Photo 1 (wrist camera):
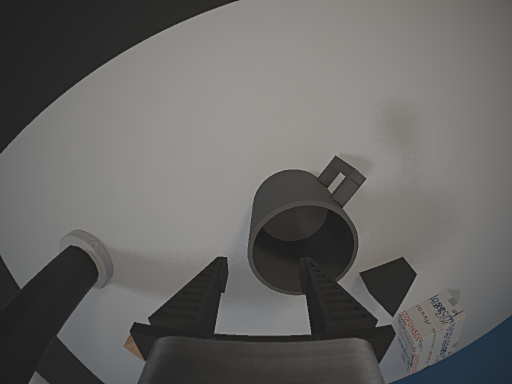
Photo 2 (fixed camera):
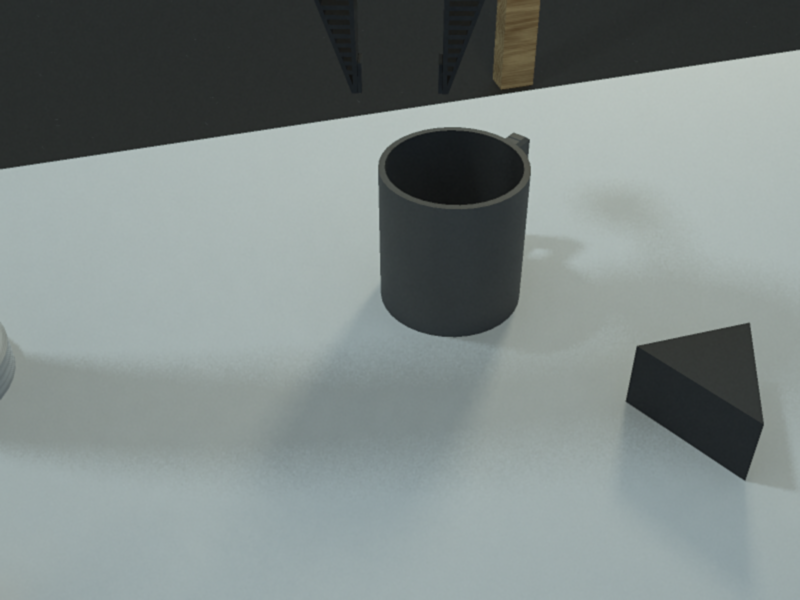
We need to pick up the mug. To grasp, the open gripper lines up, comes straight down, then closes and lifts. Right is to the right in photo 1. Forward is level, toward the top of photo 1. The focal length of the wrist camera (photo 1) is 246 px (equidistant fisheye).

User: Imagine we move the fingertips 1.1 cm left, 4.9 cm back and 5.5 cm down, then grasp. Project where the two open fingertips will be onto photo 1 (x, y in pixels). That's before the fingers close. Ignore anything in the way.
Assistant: (226, 274) and (273, 274)

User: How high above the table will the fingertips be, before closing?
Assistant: 6.7 cm

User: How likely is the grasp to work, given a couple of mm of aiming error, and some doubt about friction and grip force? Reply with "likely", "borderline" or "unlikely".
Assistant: unlikely

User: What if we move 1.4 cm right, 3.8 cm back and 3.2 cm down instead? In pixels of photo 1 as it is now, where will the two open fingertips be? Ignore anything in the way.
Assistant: (255, 282) and (308, 282)

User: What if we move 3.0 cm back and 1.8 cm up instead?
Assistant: (227, 326) and (297, 326)

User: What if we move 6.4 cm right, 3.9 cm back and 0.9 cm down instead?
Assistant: (328, 303) and (380, 298)

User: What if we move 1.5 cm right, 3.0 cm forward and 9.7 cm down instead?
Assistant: (259, 170) and (304, 170)
